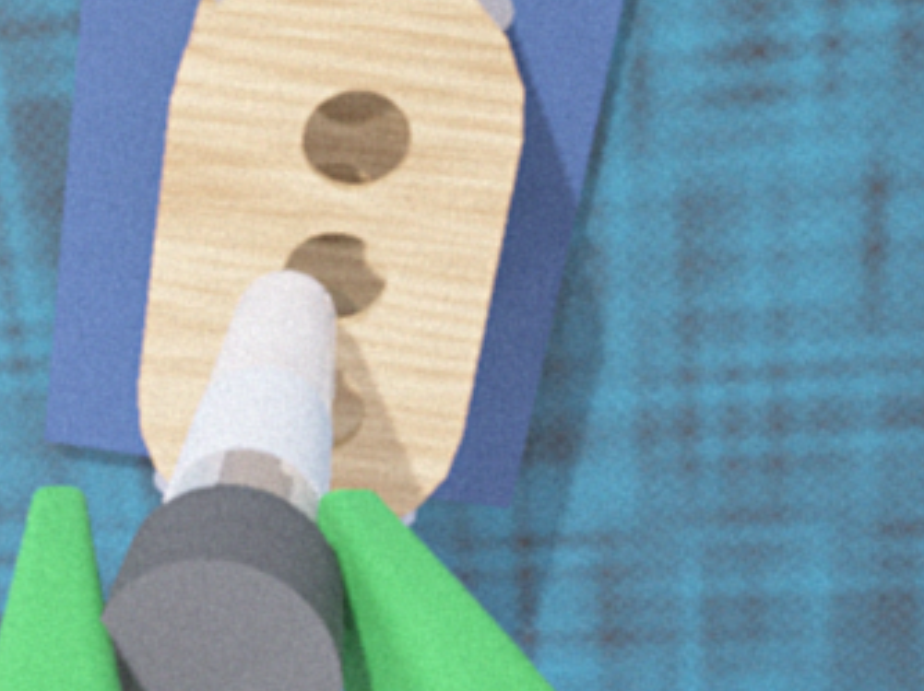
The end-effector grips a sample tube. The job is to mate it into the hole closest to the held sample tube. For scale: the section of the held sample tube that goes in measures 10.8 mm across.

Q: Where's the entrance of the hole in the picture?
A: (334, 280)
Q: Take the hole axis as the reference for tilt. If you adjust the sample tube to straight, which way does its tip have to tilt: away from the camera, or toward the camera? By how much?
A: Toward the camera, 13 degrees
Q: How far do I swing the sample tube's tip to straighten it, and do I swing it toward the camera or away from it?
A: 13°, toward the camera
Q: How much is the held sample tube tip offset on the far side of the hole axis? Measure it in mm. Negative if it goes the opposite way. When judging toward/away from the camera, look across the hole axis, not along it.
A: 1
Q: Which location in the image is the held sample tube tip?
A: (285, 318)
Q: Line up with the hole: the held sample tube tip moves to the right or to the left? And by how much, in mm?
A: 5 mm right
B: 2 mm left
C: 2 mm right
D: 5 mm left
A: A
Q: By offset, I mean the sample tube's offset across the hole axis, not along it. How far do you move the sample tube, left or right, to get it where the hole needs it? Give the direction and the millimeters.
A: 5 mm right
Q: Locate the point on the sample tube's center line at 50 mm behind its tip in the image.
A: (262, 434)
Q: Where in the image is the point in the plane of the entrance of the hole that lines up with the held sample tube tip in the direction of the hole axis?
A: (287, 286)
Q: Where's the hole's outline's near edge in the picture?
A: (335, 231)
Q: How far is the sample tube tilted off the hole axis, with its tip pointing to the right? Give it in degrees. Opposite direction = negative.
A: 1
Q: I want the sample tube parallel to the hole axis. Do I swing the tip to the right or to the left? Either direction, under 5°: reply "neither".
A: neither
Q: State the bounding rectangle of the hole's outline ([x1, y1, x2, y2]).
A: [281, 231, 387, 327]
